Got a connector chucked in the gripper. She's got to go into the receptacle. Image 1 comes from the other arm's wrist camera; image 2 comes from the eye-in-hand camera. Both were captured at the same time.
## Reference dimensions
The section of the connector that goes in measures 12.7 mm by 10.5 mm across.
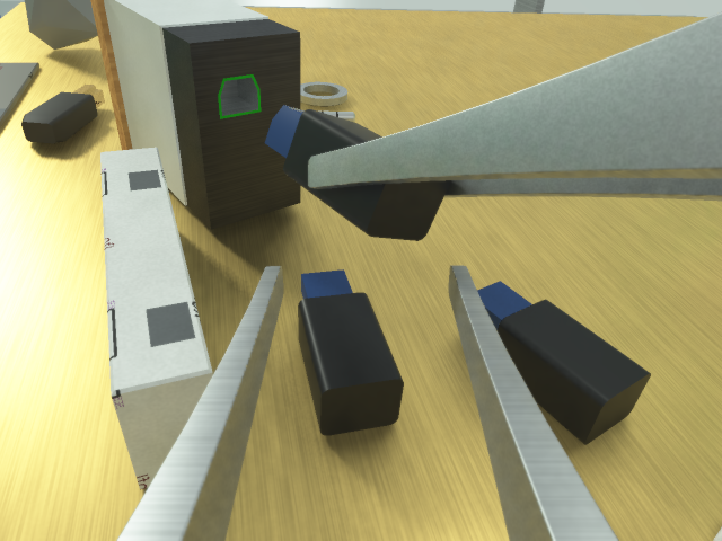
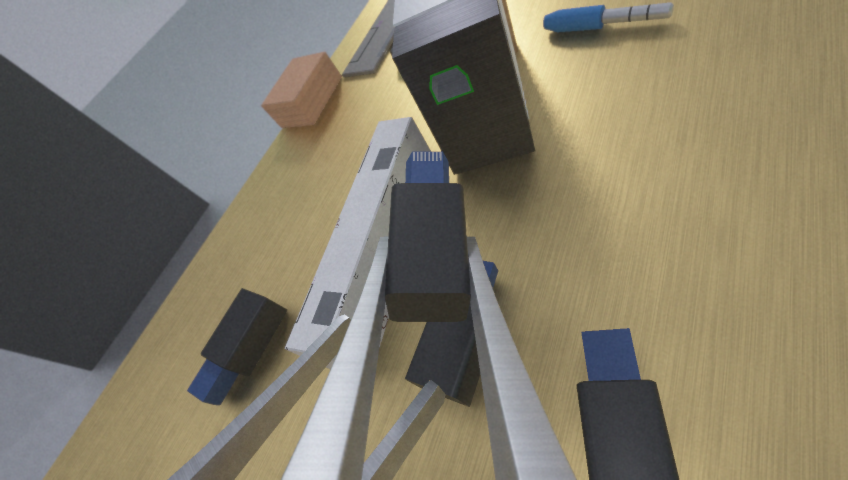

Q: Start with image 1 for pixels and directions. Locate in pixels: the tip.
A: (290, 128)

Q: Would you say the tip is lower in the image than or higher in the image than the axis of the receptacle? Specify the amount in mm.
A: 0 mm

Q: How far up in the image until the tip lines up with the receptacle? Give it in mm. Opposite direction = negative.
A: 0

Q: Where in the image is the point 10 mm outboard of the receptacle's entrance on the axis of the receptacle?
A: (254, 105)

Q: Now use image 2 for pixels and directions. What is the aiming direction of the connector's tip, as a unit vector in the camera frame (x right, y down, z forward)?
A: [0.00, -0.83, 0.56]

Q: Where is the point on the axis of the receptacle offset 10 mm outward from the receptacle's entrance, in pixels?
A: (450, 102)

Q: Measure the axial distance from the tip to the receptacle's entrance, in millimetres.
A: 42 mm

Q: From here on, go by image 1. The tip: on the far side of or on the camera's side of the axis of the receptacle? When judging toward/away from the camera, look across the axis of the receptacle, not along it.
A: camera's side

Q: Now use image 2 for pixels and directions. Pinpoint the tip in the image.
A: (427, 163)

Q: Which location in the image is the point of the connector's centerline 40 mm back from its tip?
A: (427, 282)

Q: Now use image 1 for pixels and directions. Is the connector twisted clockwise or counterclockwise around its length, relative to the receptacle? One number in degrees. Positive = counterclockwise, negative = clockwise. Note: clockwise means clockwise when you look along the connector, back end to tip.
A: -23

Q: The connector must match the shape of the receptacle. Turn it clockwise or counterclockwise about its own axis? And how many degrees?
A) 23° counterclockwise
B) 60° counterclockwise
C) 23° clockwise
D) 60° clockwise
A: A

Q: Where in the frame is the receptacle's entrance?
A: (239, 96)

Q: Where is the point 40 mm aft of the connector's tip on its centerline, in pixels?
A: (389, 190)

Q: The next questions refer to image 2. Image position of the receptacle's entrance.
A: (449, 84)

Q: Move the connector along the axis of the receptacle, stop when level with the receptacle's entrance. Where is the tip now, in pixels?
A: (426, 79)

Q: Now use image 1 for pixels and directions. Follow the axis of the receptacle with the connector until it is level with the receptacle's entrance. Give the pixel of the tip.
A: (218, 82)

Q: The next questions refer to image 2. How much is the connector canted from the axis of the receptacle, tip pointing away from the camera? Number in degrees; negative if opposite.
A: 0
